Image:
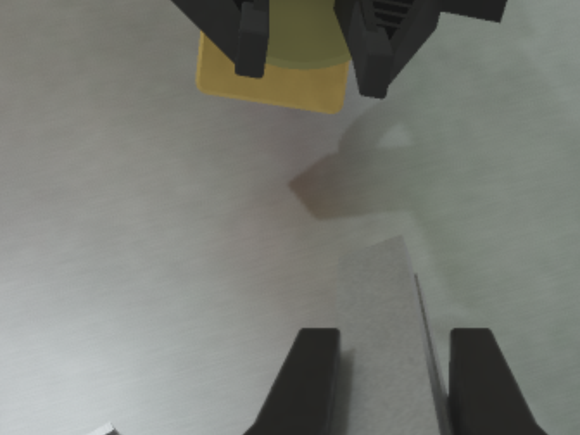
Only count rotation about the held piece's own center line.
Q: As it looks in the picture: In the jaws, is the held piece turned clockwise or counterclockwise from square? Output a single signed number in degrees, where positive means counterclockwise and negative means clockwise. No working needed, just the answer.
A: 20
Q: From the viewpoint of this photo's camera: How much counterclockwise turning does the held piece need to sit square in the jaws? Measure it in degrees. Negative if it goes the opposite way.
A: -20
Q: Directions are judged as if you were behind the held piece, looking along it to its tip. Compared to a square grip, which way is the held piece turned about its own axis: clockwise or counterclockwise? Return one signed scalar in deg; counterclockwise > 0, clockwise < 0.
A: 20
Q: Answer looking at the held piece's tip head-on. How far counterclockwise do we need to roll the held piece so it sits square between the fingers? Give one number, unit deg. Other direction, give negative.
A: 20
